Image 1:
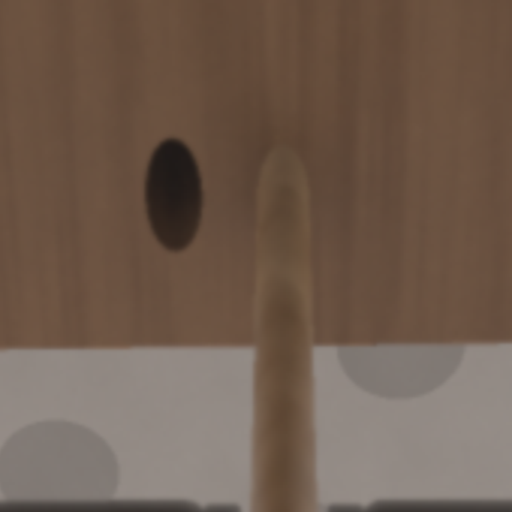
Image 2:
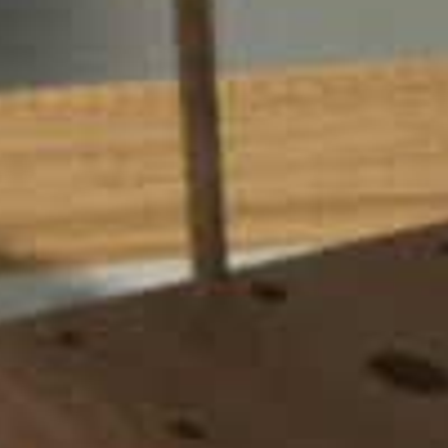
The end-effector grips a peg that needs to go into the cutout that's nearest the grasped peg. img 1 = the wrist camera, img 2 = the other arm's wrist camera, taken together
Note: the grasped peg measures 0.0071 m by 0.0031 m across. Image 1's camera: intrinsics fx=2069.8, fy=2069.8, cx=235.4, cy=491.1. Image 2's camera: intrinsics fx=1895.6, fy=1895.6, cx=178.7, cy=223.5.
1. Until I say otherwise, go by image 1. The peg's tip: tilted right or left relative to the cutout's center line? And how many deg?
Right, 1°
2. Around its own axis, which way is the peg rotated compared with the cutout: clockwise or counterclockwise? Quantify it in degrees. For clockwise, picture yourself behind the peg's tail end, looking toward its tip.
0°
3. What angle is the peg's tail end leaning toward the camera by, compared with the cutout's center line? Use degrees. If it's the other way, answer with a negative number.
2
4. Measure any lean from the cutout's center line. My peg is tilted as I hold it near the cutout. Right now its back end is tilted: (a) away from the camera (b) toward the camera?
b
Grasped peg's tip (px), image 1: [283, 200]
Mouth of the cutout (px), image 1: [173, 195]
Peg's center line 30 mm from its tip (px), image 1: [283, 458]
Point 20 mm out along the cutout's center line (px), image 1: [163, 365]
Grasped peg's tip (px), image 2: [211, 302]
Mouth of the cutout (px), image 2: [267, 292]
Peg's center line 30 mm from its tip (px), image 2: [194, 27]
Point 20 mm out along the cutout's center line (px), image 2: [251, 113]
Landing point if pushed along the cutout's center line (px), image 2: [212, 304]
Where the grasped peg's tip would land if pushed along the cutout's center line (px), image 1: [283, 198]
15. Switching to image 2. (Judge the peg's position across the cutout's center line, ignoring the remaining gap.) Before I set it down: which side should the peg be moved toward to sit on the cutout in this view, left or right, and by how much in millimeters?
Right, 6.1 millimeters
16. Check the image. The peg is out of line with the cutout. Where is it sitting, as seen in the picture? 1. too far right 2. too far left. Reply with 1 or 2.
2
